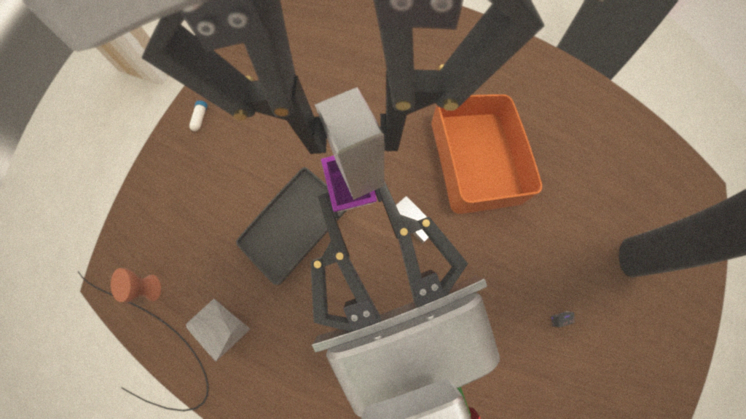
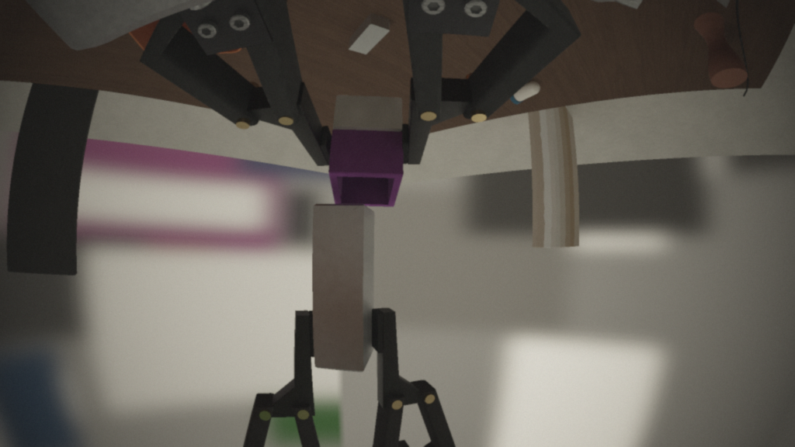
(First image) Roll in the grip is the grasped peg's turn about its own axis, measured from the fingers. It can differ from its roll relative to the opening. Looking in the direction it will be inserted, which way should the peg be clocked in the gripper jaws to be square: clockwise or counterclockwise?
Clockwise

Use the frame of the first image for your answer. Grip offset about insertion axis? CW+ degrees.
-24°

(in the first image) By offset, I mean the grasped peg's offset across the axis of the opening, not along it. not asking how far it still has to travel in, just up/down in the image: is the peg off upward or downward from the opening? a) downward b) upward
b

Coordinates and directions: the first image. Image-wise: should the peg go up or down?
Down

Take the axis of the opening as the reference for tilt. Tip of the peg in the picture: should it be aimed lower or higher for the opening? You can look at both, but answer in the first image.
higher

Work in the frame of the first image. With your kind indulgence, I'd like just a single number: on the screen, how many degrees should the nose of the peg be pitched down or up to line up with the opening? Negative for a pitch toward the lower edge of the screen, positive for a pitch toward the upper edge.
+13°

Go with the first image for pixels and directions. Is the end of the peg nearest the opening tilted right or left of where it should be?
right

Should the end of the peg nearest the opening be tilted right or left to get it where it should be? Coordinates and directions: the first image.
left

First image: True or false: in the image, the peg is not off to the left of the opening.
True

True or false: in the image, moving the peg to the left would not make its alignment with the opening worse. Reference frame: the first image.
True

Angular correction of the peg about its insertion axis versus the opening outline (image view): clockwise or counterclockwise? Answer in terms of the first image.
clockwise

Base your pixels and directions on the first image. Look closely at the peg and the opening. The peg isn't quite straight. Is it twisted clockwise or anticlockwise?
anticlockwise

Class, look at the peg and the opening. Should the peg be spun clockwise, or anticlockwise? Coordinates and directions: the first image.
clockwise
